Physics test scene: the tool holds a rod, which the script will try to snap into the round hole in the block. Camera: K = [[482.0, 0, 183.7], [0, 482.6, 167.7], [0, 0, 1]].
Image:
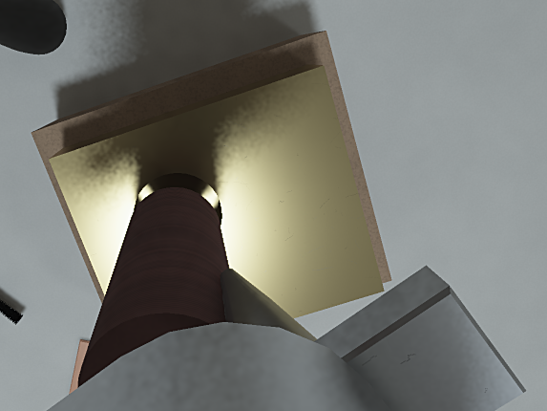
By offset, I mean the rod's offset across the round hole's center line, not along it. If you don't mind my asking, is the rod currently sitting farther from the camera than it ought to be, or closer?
farther
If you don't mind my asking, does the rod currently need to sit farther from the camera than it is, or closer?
closer
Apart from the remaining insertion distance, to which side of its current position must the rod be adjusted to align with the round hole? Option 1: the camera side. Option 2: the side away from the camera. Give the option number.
1
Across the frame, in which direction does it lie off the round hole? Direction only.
left
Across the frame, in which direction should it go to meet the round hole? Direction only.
right
